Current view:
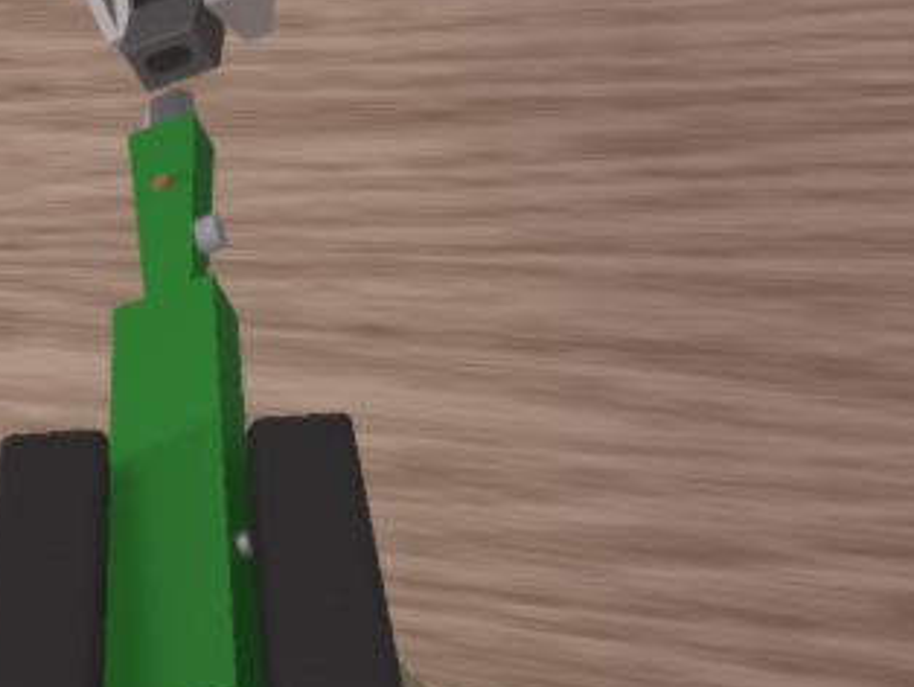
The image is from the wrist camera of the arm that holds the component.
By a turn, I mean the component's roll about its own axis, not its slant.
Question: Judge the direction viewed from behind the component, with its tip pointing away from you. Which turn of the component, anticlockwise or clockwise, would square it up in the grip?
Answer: Clockwise

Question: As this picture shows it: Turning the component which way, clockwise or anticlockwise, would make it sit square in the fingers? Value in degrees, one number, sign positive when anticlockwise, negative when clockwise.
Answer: -23

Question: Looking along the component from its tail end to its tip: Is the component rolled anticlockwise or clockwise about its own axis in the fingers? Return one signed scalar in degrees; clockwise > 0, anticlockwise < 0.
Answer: -23

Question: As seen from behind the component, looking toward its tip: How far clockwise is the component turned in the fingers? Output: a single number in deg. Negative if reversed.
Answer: -23

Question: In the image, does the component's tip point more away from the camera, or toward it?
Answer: Away
